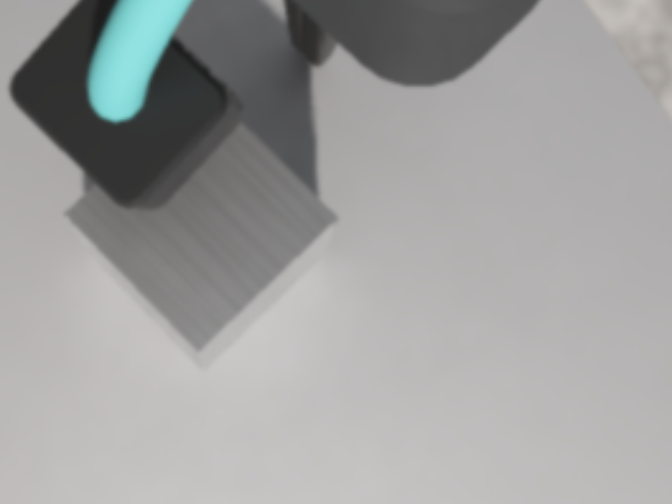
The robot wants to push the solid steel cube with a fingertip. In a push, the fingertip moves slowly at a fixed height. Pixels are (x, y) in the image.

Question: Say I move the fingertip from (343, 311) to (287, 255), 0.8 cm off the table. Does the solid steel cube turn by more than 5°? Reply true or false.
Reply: true
